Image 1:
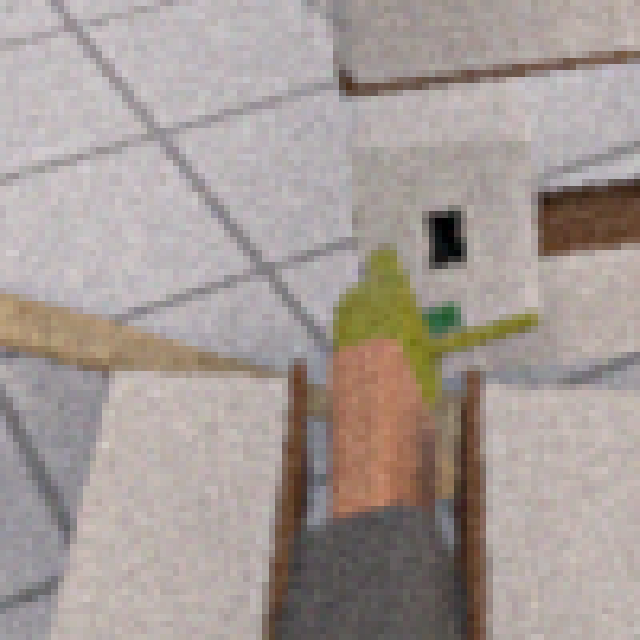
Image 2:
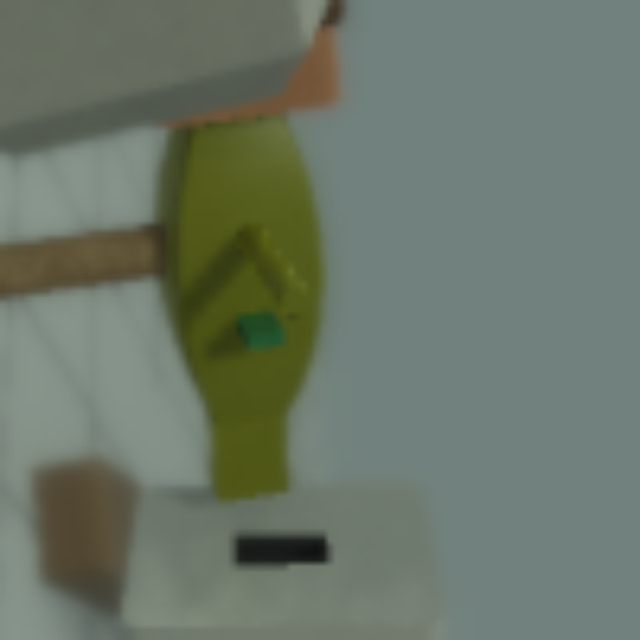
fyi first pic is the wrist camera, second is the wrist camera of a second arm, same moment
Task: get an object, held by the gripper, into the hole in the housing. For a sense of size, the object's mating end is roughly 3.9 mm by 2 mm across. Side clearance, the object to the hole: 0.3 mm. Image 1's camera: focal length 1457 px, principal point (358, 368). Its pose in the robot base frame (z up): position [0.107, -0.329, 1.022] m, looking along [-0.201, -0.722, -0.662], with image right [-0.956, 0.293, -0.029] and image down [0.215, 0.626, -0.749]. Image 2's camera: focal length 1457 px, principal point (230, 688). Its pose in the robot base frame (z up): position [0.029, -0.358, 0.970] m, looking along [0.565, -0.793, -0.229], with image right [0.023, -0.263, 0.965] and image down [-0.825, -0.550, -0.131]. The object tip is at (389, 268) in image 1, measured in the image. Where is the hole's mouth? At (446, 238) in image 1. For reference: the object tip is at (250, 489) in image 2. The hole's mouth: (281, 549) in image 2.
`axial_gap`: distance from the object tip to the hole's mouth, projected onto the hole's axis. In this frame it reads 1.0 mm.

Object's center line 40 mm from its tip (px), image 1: (376, 613)
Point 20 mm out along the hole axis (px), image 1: (449, 367)
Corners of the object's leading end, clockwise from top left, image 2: (210, 486), (280, 474), (290, 492), (218, 504)
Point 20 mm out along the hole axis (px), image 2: (277, 143)
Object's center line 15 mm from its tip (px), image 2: (234, 204)
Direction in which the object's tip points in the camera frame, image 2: [0.06, 0.80, 0.60]
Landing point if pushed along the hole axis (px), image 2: (250, 506)
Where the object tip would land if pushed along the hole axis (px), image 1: (390, 262)

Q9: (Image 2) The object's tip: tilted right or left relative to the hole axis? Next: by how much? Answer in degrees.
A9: Right, 1.5°

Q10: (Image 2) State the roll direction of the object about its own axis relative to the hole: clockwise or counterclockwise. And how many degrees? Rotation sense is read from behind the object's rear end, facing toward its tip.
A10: Hard to tell from this view: somewhere between 3.0° counterclockwise and 33.0° counterclockwise. I'd look again from closer, or from another side.

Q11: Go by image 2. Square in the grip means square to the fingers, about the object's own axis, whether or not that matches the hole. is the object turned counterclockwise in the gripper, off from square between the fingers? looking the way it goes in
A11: yes

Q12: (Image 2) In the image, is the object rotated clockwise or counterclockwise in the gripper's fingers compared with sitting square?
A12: counterclockwise

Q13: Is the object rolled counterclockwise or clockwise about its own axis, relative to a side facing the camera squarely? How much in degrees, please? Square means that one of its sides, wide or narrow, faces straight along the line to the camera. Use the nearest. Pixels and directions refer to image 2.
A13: Can't tell exactly from this view: somewhere between 13.0° clockwise and 25.0° counterclockwise. A closer look or another angle would help.

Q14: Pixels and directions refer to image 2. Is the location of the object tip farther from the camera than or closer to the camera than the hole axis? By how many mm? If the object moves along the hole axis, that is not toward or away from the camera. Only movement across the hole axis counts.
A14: Farther, 4.5 mm

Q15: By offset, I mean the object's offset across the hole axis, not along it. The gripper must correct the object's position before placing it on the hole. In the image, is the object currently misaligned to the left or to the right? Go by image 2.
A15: To the left

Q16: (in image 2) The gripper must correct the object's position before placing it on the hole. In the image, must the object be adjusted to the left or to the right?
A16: To the right

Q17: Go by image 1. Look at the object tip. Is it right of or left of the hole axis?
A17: Left

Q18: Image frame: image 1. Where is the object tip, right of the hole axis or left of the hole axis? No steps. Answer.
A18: Left
